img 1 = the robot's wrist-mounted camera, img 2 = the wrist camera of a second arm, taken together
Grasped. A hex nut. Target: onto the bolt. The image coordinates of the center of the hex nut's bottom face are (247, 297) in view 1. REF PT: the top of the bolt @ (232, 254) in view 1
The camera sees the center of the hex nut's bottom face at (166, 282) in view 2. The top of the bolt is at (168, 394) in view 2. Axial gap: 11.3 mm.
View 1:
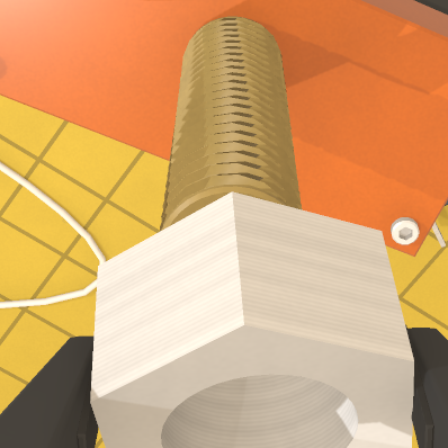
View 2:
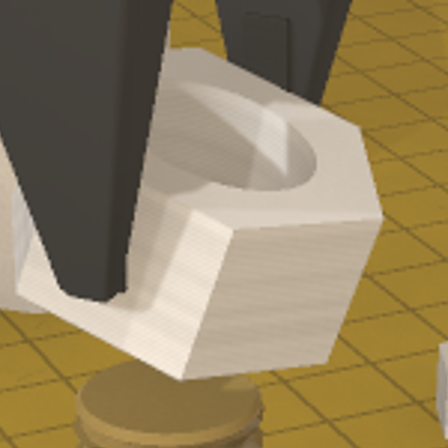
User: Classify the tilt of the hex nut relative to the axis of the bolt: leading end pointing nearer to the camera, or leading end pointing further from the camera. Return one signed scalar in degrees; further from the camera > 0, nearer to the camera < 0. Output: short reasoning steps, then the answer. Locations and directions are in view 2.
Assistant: If it were straight, the hex nut would be seen about 67° from end-on
It's seen about 62° from end-on
Its rear end leans 67 - 62 = 5° nearer to the camera, so its leading end points further from the camera
Answer: 5

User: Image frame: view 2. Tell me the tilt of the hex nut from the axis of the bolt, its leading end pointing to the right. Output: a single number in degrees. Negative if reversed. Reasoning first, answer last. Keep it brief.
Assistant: Leading end at (166, 282)
10 mm back along its center line: (195, 196)
If it were straight, that would be at (165, 188)
The difference has a component of 30.2 px to the right
At about 10.11 px/mm, that's 30.2 / 10.11 = 3.0 mm
Its rear end leans asin(3.0 / 10) = 17° that way, so its leading end points to the left
Answer: -17

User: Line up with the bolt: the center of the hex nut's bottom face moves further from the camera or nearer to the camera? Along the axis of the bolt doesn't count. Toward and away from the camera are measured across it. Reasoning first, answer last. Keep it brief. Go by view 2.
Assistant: View 2: leading end at (166, 282), bolt at (168, 394)
View 1: leading end at (247, 297), bolt at (232, 254)
Let g be the gap along the axis, d the offset away from view 2's camera, and s the offset to the right in view 2
s ≈ -0.1 mm
In view 2 it looks 11.1 mm out along the axis: 0.9 g + 0.44 d = 11.1
In view 1 it looks 1.8 mm across the axis (right is positive): 0.85 d + 0.52 s = 1.8
Solving: g = 11.3 mm, d = 2.2 mm
Answer: nearer
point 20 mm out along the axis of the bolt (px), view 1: (231, 354)
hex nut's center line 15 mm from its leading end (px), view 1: (258, 414)
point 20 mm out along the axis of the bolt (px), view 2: (166, 209)
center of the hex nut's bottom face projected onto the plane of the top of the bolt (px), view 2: (167, 384)
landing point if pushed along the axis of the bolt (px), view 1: (246, 245)

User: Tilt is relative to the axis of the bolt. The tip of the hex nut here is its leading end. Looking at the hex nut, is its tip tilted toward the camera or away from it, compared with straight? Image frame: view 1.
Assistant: toward

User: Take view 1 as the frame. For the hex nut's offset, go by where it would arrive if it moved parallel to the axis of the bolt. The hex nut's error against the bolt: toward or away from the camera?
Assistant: Toward
